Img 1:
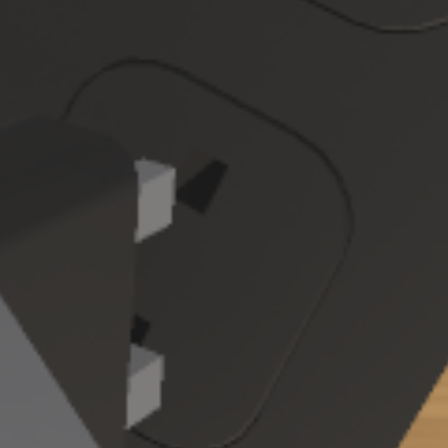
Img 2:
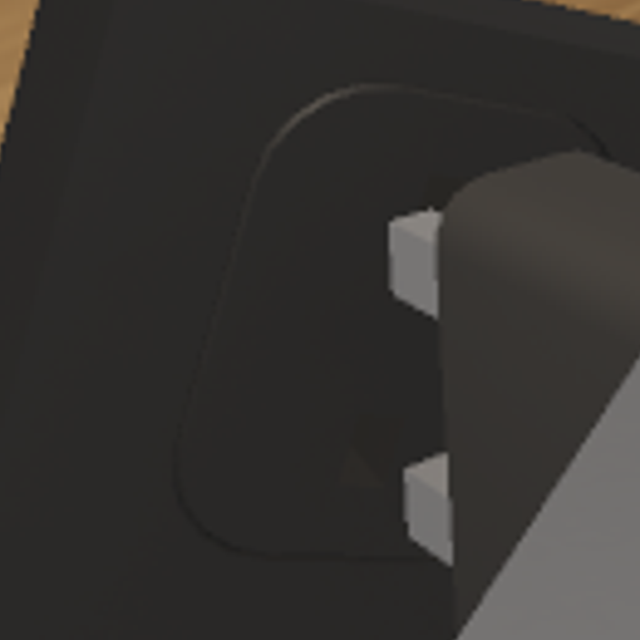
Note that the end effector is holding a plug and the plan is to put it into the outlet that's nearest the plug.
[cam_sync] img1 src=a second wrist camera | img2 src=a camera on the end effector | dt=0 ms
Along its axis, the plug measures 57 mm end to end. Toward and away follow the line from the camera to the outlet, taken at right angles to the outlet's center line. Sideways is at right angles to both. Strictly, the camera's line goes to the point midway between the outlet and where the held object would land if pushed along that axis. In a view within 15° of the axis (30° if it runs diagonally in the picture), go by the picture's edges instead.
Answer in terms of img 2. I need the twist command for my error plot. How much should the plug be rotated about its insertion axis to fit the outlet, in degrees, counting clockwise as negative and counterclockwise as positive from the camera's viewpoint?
-19.3°
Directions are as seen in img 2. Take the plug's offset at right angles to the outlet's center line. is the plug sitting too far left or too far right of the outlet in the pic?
too far left
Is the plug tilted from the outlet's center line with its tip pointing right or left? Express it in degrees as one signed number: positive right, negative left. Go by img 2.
-10.5
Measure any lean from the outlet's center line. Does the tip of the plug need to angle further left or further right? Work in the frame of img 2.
Further right
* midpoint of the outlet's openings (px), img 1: (160, 260)
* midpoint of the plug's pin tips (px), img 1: (153, 283)
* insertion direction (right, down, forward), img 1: [0.52, -0.22, 0.82]
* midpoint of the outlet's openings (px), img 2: (406, 333)
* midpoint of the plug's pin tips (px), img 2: (415, 374)
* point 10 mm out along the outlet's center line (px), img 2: (452, 381)
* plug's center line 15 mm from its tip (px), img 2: (523, 436)
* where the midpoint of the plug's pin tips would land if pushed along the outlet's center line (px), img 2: (385, 341)
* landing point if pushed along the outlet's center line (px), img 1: (176, 262)
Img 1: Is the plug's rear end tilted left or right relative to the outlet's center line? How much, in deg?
left, 11.5°
